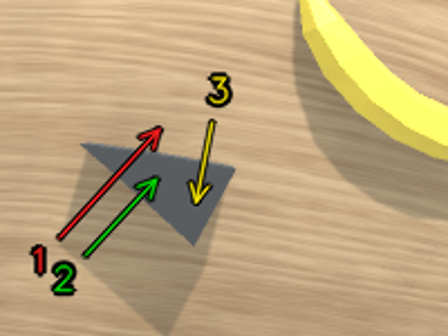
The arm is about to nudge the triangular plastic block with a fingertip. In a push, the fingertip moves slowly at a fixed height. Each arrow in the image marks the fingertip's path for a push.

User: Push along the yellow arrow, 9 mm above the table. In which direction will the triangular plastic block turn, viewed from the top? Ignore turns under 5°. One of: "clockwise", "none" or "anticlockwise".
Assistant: clockwise
